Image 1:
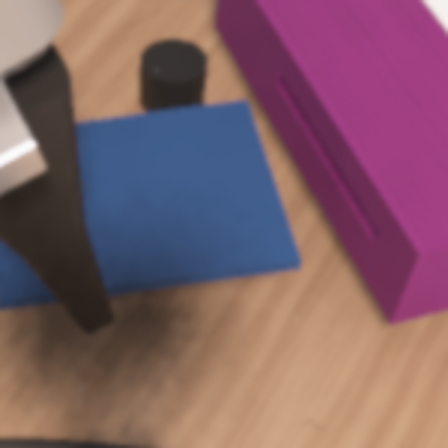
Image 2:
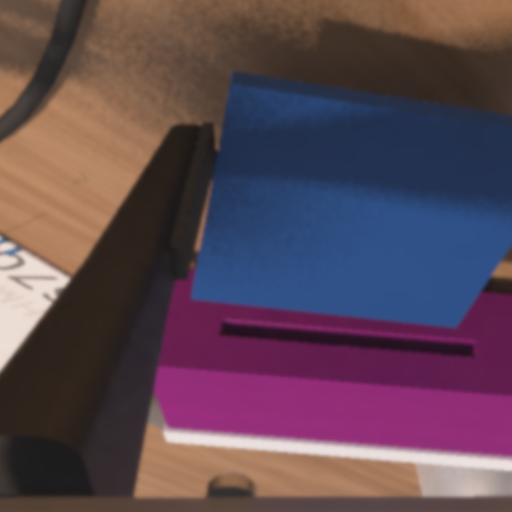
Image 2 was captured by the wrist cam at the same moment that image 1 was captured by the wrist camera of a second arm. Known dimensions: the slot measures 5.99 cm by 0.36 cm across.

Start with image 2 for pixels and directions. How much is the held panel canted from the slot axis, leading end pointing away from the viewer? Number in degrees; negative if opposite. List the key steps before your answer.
Leading end at x=327, y=308
50 mm back along its center line: x=382, y=177
If it were straight, that would be at x=332, y=184
The difference has a component of 12.7 px away from the viewer
At about 4.72 px/mm, that's 12.7 / 4.72 = 2.7 mm
Its tail end leans asin(2.7 / 50) = 3° that way, so its leading end points toward the viewer
So: -3
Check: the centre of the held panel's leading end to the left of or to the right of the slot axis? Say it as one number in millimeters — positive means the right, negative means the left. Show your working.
Leading end at x=327, y=308, slot at x=348, y=338
Gap along the axis ≈ 16.5 mm
Pushed straight in, it lands at x=326, y=338
Its miss has a component of 22.2 px to the left
Scale that way ≈ 4.24 px/mm
Offset = 22.2 / 4.24 = 5.2 mm
So: -5.2
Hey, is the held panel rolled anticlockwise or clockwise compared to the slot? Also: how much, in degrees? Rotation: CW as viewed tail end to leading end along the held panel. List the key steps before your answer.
Across its leading end, its midline runs from x=191, y=293 to x=455, y=322
Matched to the slot, that would run from x=193, y=285 to x=455, y=330
So it's rolled about 4° anticlockwise
So: anticlockwise, 4°
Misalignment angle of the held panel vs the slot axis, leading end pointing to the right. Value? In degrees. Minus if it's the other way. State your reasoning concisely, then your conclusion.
Leading end at x=327, y=308
50 mm back along its center line: x=382, y=177
If it were straight, that would be at x=332, y=184
The difference has a component of 49.9 px to the right
At about 5.6 px/mm, that's 49.9 / 5.6 = 8.9 mm
Its tail end leans asin(8.9 / 50) = 10° that way, so its leading end points to the left
So: -10
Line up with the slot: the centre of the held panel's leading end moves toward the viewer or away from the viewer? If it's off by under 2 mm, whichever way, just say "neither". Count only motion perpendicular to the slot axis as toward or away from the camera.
neither
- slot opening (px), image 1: x=324, y=152
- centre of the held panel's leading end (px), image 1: x=272, y=178
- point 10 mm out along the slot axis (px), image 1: x=287, y=160
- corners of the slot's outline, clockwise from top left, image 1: x=279, y=72, x=378, y=231, x=374, y=242, x=277, y=83
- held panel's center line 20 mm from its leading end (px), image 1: x=192, y=189
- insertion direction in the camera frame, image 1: [0.95, -0.26, 0.16]
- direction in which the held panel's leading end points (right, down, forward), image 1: [0.99, -0.14, 0.02]
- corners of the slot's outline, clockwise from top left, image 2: x=223, y=320, x=474, y=341, x=474, y=356, x=220, y=334
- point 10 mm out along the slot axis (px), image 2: x=350, y=320
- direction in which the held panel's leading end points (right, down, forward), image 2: [-0.25, 0.65, 0.72]
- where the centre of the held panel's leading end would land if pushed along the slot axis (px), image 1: x=333, y=164
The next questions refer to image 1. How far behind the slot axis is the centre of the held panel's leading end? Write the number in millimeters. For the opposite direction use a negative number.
-4.0
